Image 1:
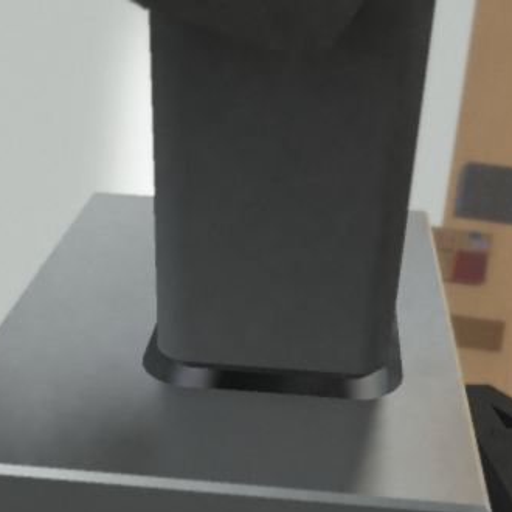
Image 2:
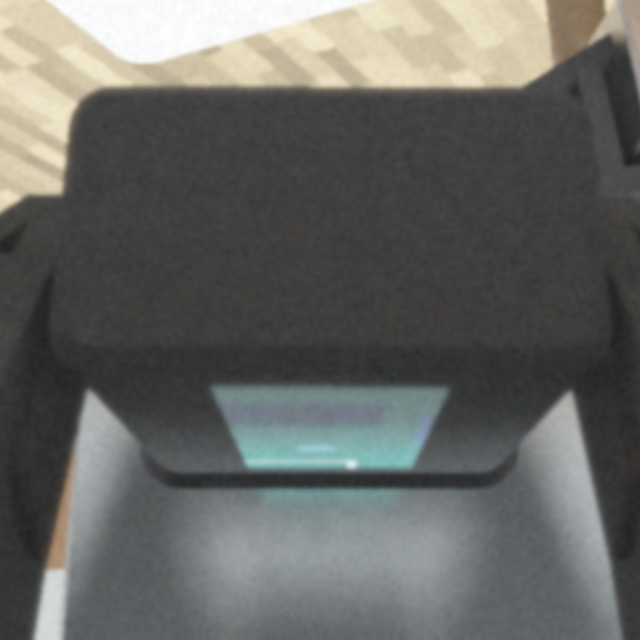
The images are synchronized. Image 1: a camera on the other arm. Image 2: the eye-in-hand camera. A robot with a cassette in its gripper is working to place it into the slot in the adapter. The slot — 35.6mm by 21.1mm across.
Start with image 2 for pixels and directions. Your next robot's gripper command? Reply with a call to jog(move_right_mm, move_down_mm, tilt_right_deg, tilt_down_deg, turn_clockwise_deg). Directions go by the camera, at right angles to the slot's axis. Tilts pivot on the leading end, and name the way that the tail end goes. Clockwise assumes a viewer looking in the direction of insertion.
jog(0.0, 0.0, 0, 0, 0)
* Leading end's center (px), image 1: [282, 290]
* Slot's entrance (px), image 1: [281, 291]
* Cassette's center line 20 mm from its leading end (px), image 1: [294, 69]
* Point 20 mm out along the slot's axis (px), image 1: [294, 71]
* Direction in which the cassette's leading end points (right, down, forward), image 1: [-0.02, 0.85, 0.53]
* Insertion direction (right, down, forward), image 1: [-0.02, 0.85, 0.53]
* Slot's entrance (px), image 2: [330, 375]
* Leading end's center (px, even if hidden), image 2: [330, 375]
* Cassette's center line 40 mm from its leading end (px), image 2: [330, 244]
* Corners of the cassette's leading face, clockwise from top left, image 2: [176, 294], [484, 295], [492, 459], [167, 459]
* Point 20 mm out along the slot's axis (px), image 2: [330, 323]
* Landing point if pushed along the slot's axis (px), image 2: [330, 375]
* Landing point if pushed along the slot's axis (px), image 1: [281, 291]
